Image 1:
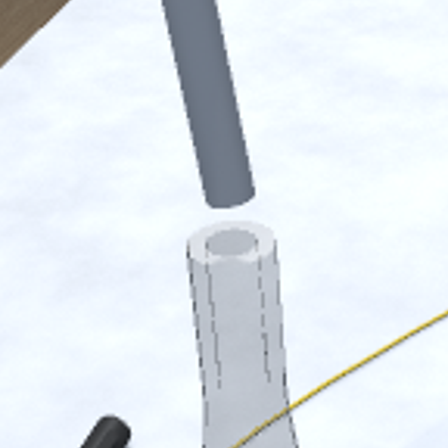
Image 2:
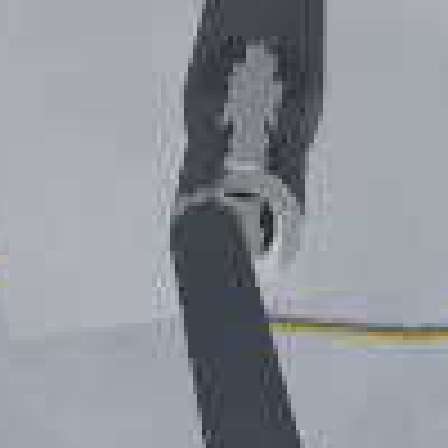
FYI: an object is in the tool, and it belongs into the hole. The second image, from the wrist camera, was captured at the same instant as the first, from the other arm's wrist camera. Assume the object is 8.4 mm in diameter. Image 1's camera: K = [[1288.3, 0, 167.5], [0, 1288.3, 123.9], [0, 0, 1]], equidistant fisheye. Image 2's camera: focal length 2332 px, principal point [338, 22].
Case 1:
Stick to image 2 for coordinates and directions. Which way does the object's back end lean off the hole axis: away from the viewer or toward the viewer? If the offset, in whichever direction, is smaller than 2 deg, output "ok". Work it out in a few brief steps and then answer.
Leading end at [206, 236]
50 mm back along its center line: [245, 410]
If it were straight, that would be at [176, 416]
The difference has a component of 12.9 px toward the viewer
At about 10.13 px/mm, that's 12.9 / 10.13 = 1.3 mm
Its back end leans asin(1.3 / 50) = 1° that way, so its leading end points away from the viewer
=> ok

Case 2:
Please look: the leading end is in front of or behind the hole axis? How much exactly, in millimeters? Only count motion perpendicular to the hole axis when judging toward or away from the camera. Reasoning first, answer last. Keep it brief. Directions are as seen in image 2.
Image 2: leading end at [206, 236], hole at [236, 227]
Image 1: leading end at [230, 197], hole at [231, 242]
Let g be the gap along the axis, d the offset away from image 2's camera, and s the offset to the right in image 2
s ≈ -3.3 mm
In image 2 it looks 1.5 mm out along the axis: 0.33 g + 0.94 d + 0.02 s = 1.5
In image 1 it looks 7.6 mm out along the axis: 0.86 g + 0.35 d + 0.37 s = 7.6
Solving: g = 11.2 mm, d = -2.3 mm
=> In front, 2.3 mm

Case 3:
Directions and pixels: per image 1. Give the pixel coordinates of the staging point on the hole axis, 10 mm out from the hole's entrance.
[226, 192]

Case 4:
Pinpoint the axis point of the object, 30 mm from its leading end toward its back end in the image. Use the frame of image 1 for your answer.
[194, 27]

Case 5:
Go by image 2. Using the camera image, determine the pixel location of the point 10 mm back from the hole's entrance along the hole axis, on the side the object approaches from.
[232, 256]

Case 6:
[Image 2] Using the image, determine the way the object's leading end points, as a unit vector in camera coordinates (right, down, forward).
[-0.13, -0.23, 0.96]

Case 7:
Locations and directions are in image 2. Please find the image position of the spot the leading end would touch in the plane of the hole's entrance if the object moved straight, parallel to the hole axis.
[211, 205]

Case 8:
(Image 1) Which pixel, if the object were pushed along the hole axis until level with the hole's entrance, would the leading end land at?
[235, 253]
